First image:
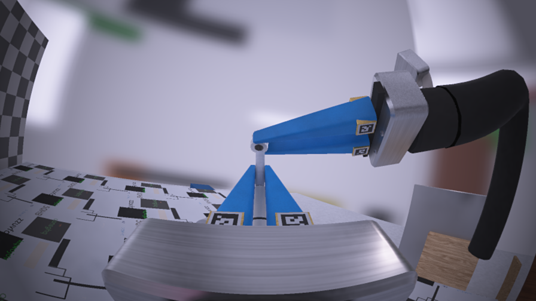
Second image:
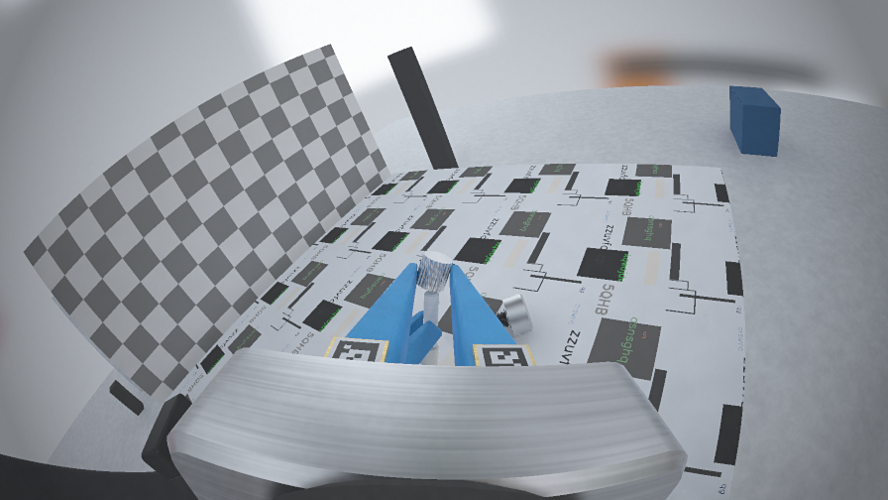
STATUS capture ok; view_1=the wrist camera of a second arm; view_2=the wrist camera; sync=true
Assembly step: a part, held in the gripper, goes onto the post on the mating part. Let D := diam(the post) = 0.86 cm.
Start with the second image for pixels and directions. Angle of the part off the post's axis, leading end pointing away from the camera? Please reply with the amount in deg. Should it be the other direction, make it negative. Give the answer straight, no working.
1

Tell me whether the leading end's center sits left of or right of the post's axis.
Left

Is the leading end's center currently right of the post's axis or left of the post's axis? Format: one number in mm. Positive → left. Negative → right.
1.4

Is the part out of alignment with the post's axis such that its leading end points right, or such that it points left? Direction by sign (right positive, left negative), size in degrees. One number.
-15

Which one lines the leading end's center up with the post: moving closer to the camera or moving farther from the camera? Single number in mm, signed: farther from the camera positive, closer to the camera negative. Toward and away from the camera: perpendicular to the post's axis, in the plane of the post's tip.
-1.1

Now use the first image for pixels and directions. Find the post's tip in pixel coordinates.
[260, 152]

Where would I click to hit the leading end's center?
[258, 147]

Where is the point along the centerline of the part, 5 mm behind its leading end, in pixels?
[259, 144]

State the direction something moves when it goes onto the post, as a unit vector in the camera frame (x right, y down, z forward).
[0.01, 0.88, -0.48]

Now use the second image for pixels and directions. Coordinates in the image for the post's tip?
[431, 292]

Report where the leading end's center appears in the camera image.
[429, 284]

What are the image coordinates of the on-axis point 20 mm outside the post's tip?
[433, 258]

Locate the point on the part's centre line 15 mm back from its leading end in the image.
[437, 260]

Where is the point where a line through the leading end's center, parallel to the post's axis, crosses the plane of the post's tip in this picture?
[429, 291]

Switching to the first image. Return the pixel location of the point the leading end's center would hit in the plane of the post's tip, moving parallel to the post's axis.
[258, 151]

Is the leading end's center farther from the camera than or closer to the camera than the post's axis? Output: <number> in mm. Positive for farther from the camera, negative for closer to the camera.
-1.0
